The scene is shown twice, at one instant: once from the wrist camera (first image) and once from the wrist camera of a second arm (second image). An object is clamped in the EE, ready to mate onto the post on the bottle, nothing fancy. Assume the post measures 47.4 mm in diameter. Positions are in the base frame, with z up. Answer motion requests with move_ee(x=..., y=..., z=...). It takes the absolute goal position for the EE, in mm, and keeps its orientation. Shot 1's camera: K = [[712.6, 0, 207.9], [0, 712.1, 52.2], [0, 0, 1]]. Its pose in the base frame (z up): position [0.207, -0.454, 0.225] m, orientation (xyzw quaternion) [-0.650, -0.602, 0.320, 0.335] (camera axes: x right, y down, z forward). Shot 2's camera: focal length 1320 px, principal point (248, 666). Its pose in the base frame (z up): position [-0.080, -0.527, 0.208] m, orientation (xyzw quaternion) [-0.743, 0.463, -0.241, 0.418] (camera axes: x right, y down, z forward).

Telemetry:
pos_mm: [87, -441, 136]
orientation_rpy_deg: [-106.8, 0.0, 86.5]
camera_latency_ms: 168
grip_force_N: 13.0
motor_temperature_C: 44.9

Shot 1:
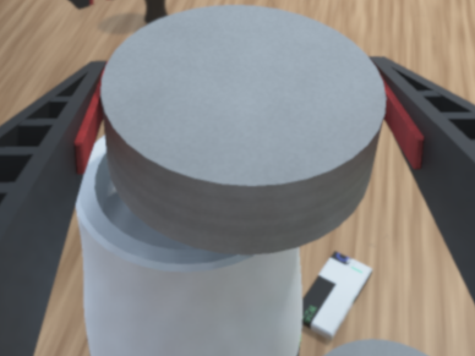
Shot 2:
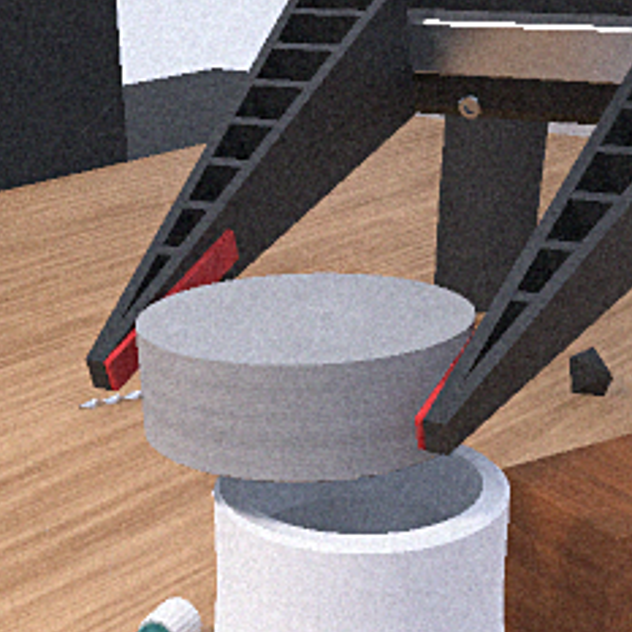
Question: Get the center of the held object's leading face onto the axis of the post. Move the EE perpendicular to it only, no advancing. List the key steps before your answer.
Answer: Now at [87, -441, 136]
Move by [-1, -10, 0]
x: 87 - 1 = 86
y: -441 - 10 = -451
z: 136 + 0 = 136
Final answer: move_ee(x=86, y=-451, z=136)
